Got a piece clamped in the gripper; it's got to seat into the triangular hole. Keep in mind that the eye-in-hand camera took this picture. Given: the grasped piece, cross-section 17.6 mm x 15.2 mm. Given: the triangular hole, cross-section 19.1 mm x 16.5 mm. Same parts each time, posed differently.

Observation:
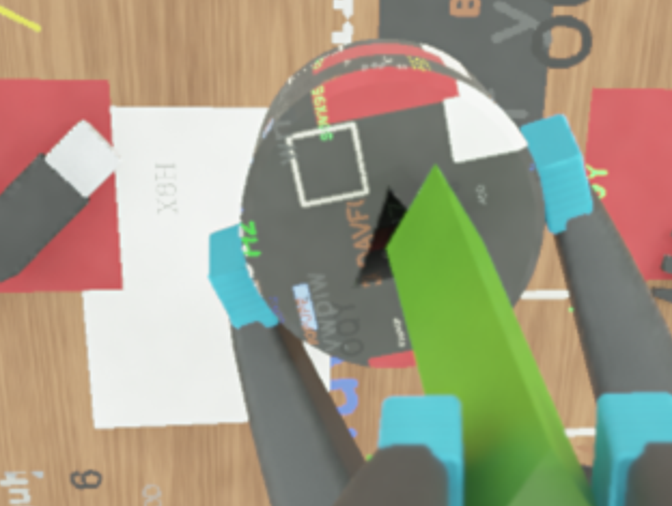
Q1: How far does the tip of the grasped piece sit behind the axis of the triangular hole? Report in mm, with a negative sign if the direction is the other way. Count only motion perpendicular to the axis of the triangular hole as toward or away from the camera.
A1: -5
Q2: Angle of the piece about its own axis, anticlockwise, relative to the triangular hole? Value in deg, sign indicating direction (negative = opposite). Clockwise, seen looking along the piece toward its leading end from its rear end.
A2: -9
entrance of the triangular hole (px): [400, 247]

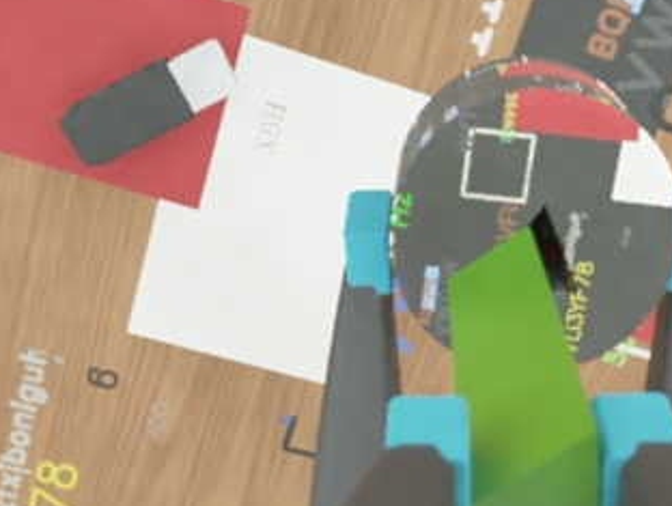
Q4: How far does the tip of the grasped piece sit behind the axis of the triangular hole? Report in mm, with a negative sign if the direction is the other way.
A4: -3
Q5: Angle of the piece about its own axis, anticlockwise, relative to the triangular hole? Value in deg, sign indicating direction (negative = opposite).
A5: -19
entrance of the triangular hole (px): [535, 261]

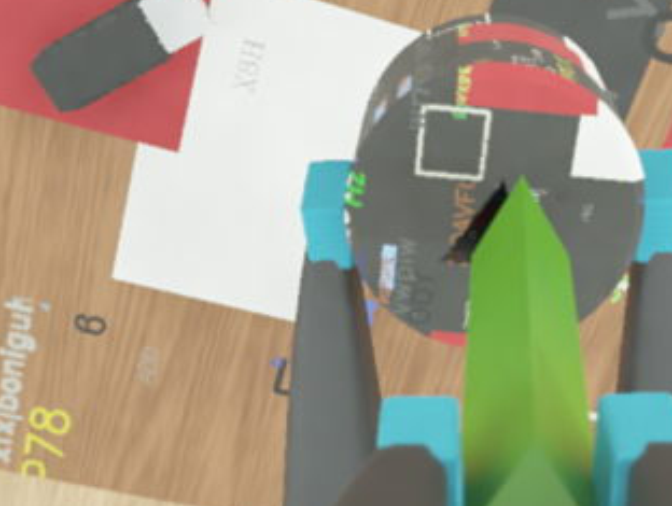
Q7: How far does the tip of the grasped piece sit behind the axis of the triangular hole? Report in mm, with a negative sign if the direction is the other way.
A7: -4
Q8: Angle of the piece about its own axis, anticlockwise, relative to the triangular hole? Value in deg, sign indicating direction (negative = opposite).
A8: 6
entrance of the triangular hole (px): [495, 238]

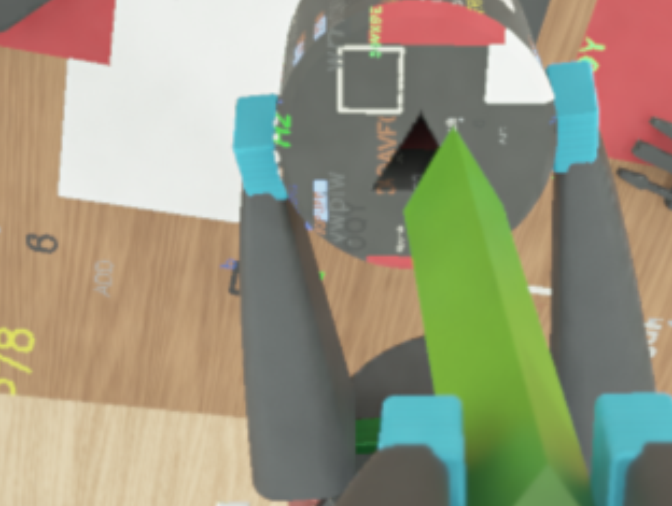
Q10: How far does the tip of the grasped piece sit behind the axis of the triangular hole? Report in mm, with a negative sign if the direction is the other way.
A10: -9
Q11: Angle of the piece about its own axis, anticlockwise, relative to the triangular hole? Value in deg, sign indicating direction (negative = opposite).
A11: 3
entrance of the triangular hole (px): [418, 166]

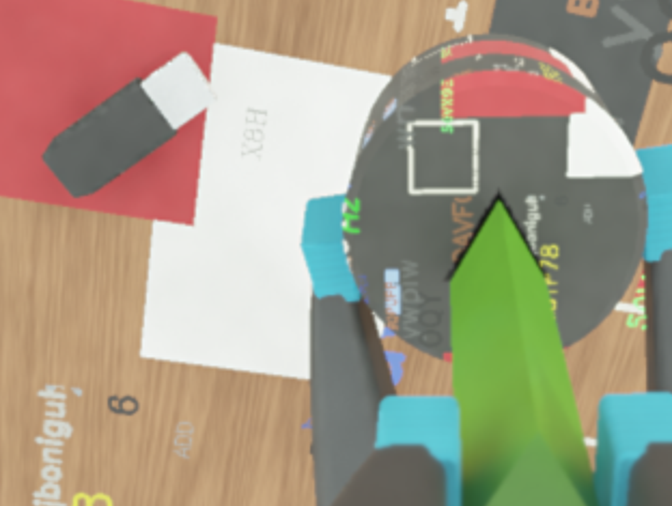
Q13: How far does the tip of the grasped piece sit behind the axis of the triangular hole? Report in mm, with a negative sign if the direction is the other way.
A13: 0
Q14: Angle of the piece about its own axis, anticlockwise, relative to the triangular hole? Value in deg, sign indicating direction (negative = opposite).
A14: 0
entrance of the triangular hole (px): [497, 250]

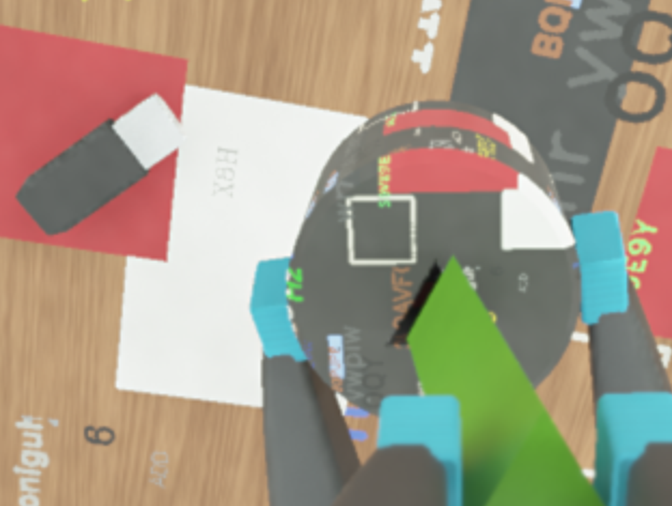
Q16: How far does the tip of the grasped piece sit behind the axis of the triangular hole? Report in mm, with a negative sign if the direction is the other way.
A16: -3
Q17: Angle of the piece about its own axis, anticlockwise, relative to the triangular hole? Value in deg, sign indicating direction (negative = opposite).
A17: 0
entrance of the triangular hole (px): [436, 317]

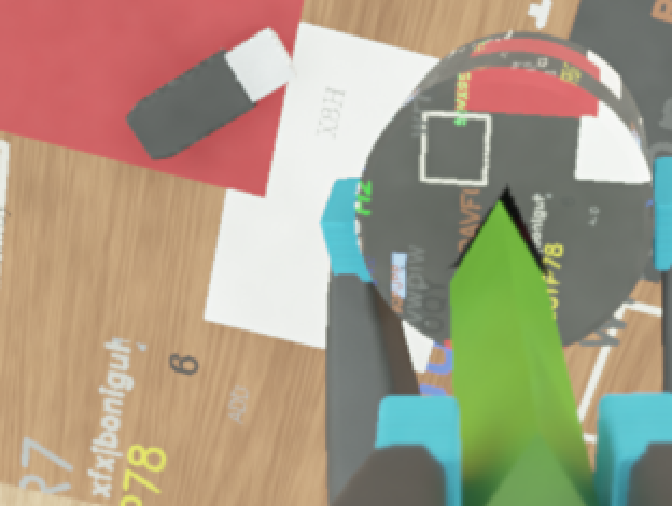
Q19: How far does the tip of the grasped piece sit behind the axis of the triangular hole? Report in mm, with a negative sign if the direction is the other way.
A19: 0
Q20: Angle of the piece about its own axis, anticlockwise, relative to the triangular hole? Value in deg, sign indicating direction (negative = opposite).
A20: 3
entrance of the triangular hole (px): [502, 244]

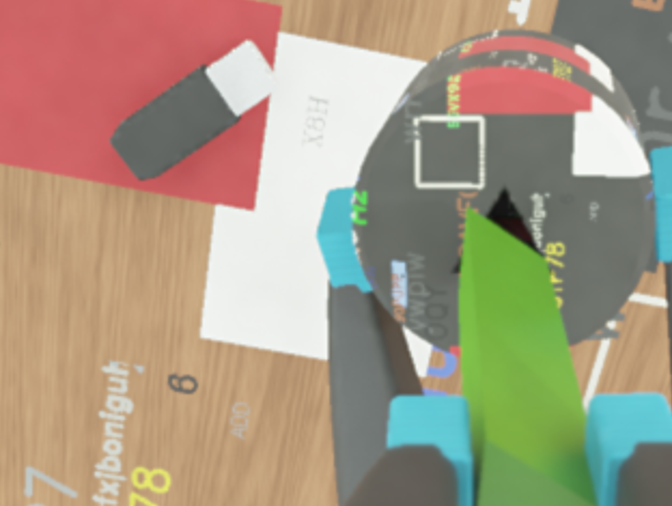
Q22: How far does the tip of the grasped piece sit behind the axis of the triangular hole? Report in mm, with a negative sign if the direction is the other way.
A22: 1
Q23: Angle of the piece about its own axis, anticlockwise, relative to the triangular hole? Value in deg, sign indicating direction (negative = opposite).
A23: 25
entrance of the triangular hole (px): [503, 246]
